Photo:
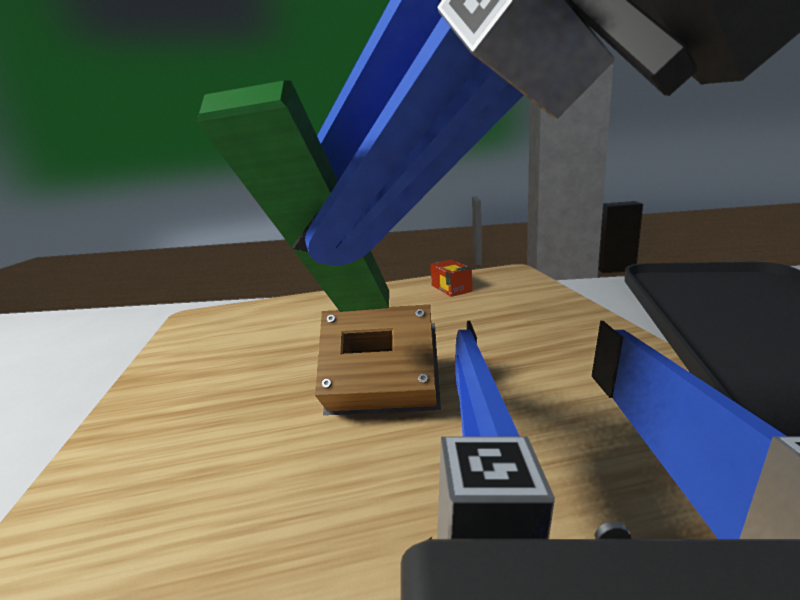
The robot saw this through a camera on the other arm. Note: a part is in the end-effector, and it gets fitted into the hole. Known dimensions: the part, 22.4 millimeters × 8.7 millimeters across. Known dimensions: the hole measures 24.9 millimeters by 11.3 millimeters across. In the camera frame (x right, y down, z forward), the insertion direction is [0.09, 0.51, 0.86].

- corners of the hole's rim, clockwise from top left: (343, 332), (391, 329), (392, 350), (342, 353)
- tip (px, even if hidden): (365, 302)
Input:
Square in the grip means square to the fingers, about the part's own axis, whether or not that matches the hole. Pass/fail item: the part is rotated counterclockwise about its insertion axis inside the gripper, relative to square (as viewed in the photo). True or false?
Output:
False
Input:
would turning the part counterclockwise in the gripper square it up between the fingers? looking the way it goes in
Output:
yes
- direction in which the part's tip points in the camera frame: [0.19, 0.44, 0.88]
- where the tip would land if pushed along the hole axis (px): (374, 333)
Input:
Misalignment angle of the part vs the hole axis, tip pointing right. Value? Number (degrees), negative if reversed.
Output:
7
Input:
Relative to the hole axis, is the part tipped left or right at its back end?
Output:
left
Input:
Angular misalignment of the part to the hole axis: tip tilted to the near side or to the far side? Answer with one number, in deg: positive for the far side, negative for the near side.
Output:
2
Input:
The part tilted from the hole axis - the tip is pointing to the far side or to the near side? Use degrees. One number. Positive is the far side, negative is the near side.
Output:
2
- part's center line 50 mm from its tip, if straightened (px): (342, 230)
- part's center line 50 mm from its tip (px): (327, 240)
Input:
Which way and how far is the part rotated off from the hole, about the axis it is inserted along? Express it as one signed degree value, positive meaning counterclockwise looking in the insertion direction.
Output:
-2°
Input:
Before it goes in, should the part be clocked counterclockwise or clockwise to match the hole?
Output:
counterclockwise
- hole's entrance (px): (367, 341)
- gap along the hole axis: 30.8 mm
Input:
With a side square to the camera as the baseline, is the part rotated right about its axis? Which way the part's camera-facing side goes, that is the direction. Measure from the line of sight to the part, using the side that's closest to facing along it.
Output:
no
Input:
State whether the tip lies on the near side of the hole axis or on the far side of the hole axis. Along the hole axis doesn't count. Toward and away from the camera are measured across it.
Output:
far side
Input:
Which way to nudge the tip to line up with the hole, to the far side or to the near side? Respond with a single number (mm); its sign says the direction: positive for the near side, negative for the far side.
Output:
3.0
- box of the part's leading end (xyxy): [343, 294, 387, 310]
